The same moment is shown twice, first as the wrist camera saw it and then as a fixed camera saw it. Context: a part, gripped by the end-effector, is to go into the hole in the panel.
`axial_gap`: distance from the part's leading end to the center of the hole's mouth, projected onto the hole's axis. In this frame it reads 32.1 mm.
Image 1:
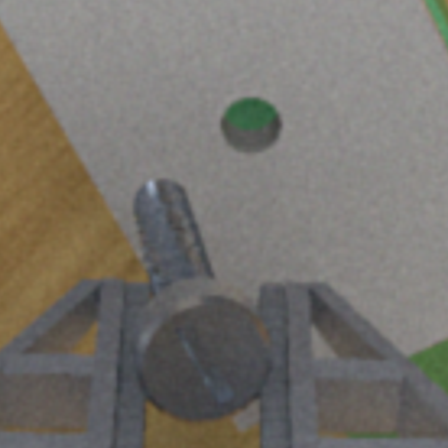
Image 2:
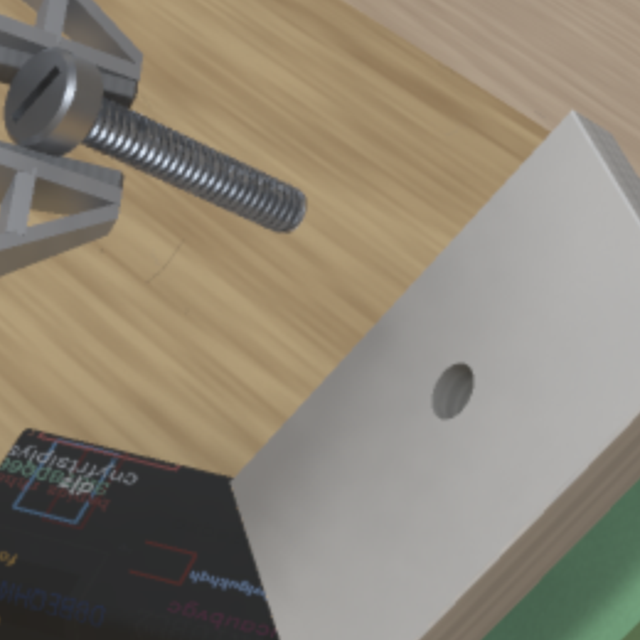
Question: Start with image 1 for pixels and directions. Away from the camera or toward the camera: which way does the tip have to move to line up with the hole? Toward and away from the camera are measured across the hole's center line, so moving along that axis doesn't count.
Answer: Away
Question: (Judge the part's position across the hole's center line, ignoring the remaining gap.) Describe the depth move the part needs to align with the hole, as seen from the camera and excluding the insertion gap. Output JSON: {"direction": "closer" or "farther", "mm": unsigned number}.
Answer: {"direction": "farther", "mm": 3.9}
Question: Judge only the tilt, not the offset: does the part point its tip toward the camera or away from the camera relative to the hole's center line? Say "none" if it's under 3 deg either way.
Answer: Away
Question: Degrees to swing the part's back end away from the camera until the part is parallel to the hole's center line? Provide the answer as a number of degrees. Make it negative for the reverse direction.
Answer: 6
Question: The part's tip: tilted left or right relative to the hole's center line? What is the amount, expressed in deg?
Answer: 7 deg left
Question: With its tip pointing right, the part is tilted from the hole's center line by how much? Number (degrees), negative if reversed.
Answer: -7
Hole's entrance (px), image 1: [251, 125]
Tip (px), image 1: [160, 204]
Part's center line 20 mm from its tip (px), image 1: [180, 273]
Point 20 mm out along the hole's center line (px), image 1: [254, 192]
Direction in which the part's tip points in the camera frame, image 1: [-0.14, -0.22, 0.97]
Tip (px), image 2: [290, 211]
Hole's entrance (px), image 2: [452, 391]
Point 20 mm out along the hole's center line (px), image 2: [336, 333]
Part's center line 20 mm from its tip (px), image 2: [169, 156]
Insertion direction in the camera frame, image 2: [0.69, 0.44, 0.57]
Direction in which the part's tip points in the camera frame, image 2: [0.62, 0.37, 0.69]
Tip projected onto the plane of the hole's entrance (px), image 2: [477, 311]
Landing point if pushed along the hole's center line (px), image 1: [170, 94]
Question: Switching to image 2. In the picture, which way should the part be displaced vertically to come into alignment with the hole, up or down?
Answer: Down
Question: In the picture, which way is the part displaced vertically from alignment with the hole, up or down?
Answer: Up
